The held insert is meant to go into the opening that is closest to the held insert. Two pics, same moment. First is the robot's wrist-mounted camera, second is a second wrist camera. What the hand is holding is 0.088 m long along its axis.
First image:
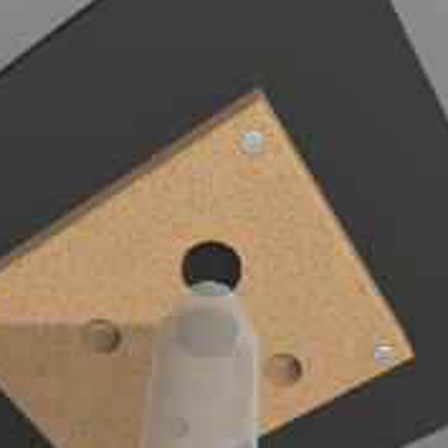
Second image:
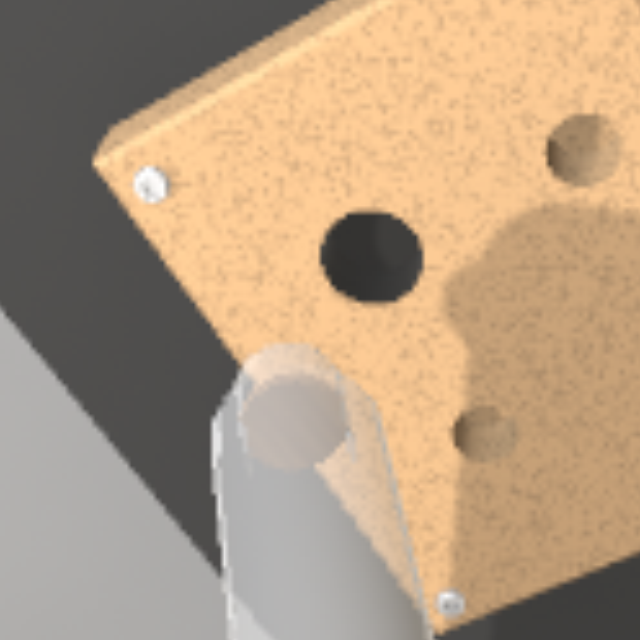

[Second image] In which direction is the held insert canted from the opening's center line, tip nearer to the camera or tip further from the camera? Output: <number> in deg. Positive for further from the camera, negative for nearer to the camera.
0
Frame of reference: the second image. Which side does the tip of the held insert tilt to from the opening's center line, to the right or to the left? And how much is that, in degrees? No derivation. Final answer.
left, 13°
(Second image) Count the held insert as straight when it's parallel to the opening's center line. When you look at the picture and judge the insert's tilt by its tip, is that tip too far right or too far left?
The tip is too far left.
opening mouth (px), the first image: [211, 269]
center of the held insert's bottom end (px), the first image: [209, 306]
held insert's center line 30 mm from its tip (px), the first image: [200, 425]
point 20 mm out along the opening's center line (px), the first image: [210, 312]
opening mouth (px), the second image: [372, 258]
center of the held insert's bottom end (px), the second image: [287, 384]
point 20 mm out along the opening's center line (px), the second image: [357, 338]
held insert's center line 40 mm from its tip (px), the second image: [330, 632]
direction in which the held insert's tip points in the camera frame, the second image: [-0.18, -0.66, 0.73]
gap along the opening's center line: 31 mm
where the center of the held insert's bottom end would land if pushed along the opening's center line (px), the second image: [318, 254]
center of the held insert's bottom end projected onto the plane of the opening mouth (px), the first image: [211, 239]
